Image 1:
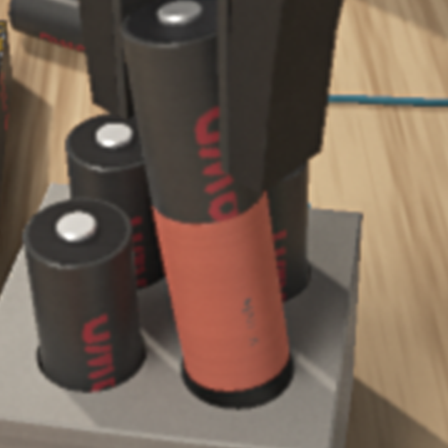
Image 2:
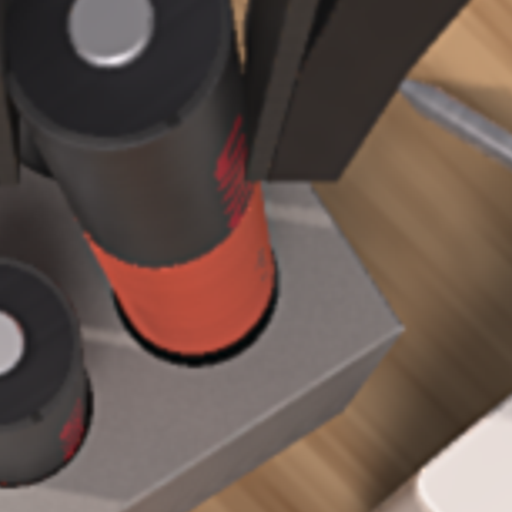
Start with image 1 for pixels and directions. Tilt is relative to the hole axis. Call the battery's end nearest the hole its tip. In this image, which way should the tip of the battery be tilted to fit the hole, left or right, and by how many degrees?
Left, 7 degrees
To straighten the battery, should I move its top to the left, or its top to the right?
Top to the right
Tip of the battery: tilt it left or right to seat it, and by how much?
Left by 7°
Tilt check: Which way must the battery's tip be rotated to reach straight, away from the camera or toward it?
The tip must be rotated 6° away from the camera.
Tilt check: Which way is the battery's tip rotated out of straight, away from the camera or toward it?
The tip is rotated 6° toward the camera.
